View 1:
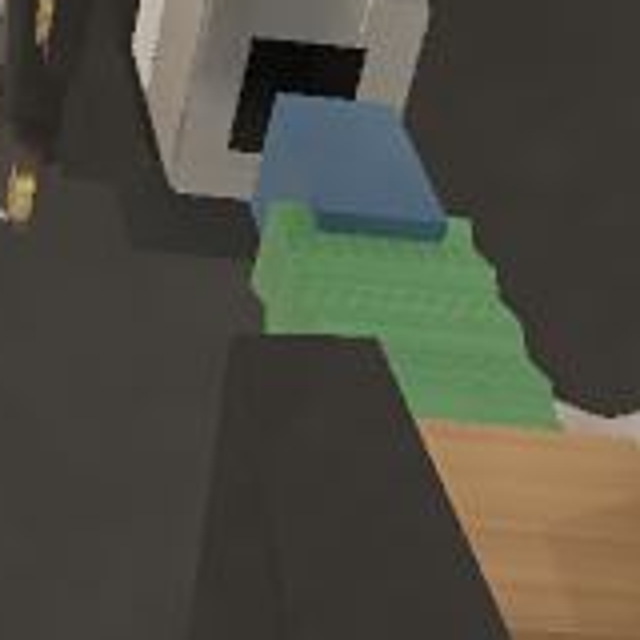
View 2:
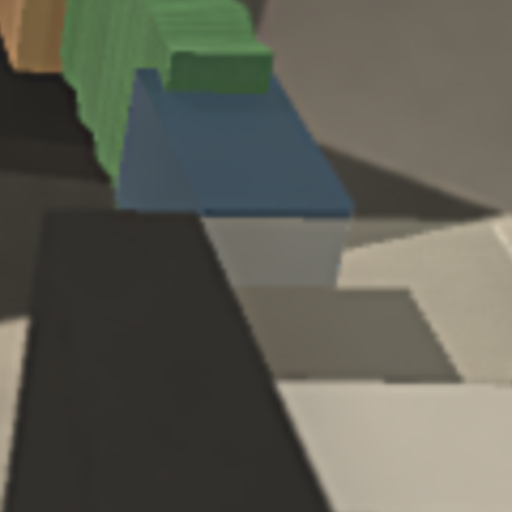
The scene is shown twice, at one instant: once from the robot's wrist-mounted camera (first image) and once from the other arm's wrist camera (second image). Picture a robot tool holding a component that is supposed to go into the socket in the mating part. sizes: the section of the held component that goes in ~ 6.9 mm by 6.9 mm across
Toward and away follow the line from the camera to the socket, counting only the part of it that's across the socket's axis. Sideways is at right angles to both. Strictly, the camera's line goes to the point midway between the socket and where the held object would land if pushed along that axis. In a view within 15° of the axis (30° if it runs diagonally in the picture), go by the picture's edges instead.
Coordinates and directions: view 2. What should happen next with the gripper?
It's lined up and straight, so push it straight in.
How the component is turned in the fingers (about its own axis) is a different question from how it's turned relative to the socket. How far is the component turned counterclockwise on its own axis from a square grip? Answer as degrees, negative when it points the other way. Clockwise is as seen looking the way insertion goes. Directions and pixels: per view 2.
-4
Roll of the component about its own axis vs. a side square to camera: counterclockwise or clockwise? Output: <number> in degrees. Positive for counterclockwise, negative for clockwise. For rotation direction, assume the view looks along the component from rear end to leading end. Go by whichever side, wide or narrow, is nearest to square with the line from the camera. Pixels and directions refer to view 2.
33
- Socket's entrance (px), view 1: (296, 100)
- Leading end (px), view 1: (319, 152)
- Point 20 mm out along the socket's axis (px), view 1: (351, 238)
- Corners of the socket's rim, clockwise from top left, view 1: (252, 36), (368, 48), (339, 161), (226, 150)
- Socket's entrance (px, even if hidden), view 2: (305, 363)
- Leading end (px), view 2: (264, 277)
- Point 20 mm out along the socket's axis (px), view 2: (212, 173)
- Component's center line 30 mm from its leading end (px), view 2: (143, 36)
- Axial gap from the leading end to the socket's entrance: 8.1 mm
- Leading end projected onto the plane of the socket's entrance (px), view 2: (305, 361)
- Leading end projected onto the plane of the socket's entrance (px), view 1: (298, 100)
